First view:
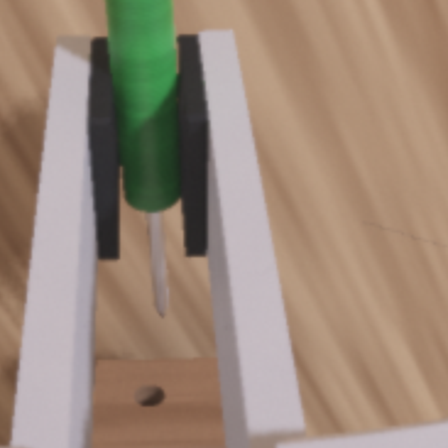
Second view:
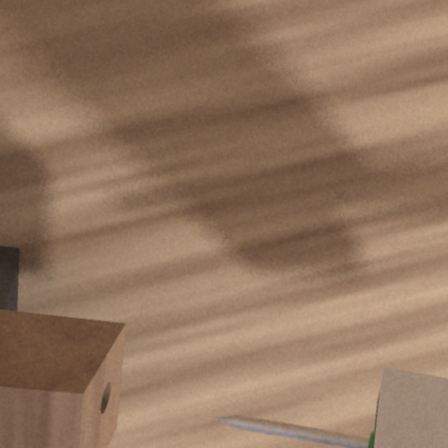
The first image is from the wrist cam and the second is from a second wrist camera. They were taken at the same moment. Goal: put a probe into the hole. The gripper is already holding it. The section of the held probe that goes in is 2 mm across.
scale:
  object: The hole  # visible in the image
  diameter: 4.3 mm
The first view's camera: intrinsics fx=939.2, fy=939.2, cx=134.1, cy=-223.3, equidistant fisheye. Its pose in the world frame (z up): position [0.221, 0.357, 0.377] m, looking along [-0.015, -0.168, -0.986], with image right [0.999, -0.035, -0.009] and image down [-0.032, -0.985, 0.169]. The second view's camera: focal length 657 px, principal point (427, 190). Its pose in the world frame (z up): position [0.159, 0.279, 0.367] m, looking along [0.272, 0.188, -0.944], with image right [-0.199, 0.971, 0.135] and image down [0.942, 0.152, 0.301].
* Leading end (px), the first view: (162, 317)
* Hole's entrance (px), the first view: (149, 395)
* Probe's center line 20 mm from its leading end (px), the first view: (154, 213)
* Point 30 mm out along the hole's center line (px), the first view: (143, 228)
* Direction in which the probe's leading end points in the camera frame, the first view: [0.06, 0.94, 0.34]
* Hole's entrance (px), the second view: (105, 397)
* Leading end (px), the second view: (216, 418)
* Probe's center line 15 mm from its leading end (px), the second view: (320, 436)
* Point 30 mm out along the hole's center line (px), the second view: (325, 417)
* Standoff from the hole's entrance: 14.8 mm
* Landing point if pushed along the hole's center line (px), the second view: (105, 408)
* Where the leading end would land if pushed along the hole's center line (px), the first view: (164, 393)
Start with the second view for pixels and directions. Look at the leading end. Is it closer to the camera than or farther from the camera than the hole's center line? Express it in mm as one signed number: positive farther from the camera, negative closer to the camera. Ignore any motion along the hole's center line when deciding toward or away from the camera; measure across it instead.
1.5
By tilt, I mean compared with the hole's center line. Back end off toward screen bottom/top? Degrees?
Toward screen bottom, 5°
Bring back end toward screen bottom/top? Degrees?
Toward screen top, 5°
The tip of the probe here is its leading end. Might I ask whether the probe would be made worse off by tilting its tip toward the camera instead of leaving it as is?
No
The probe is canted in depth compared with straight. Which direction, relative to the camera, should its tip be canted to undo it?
Toward the camera
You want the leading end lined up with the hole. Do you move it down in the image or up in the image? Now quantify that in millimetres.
1.4 mm up
